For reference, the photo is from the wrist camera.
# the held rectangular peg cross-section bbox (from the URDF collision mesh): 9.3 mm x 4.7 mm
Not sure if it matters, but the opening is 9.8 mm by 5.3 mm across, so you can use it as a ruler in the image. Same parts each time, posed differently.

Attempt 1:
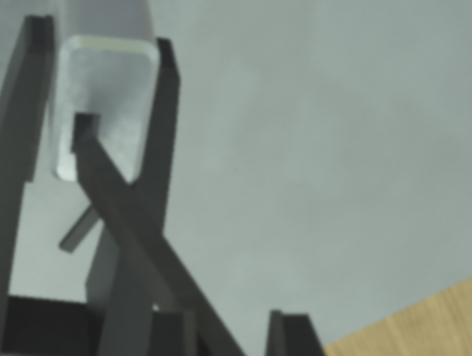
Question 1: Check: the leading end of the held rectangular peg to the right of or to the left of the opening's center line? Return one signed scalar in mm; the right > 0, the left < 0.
0
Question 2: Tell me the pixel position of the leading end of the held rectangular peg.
(85,158)
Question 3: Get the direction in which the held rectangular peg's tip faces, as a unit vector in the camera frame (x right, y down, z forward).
[-0.43, -0.71, 0.56]

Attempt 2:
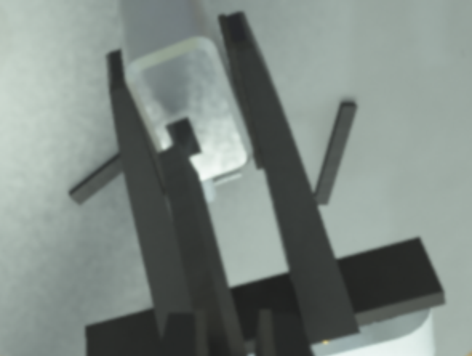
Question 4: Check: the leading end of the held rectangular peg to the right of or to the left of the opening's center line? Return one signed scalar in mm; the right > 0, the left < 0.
-2
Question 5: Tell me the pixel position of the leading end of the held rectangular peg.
(178,162)
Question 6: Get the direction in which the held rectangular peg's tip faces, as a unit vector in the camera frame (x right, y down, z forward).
[-0.12, -0.72, 0.69]

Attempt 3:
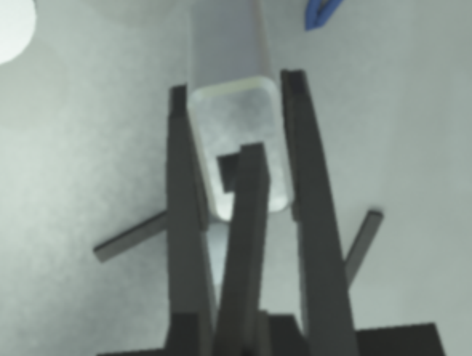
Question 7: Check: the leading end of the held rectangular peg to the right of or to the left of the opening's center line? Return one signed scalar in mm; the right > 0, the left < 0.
5
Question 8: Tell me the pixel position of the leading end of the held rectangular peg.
(256,161)
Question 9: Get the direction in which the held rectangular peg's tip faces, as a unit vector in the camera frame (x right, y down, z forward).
[0.15, -0.72, 0.68]

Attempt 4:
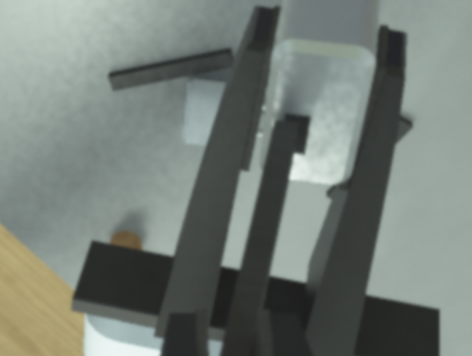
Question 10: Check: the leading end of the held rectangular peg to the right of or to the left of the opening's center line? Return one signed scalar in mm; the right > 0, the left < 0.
-2
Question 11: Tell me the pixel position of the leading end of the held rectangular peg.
(284,139)
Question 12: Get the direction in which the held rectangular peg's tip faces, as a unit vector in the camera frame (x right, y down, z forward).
[0.23, -0.78, 0.58]
